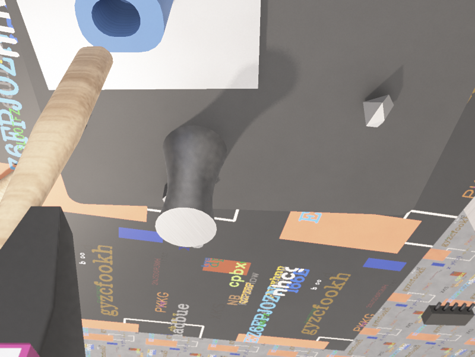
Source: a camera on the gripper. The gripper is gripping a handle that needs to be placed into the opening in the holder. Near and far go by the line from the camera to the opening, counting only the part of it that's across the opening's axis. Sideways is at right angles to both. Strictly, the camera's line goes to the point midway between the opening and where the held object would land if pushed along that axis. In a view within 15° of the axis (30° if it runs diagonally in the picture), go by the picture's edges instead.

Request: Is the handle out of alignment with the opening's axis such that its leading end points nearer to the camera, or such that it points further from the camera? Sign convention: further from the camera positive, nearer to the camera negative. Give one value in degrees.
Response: 0
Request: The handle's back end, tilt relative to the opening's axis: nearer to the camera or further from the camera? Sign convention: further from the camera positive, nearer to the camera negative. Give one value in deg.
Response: 0
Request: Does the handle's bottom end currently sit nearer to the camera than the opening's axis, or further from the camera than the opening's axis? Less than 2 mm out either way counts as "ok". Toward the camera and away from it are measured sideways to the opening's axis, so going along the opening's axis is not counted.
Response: further
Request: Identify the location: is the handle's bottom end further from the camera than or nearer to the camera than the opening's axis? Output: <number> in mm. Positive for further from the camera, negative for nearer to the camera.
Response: 5
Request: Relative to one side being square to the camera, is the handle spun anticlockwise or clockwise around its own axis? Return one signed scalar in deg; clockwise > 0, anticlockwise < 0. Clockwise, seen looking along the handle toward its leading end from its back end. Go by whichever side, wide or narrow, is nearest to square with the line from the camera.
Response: -35
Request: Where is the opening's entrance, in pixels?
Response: (116, 18)
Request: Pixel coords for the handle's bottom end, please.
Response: (97, 53)
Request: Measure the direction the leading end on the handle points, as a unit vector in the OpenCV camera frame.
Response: [0.00, -0.69, 0.72]
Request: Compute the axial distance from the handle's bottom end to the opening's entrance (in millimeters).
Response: 22
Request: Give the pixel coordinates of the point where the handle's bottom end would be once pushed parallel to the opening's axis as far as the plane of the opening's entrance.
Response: (111, 27)
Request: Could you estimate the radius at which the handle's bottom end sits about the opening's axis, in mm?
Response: 5
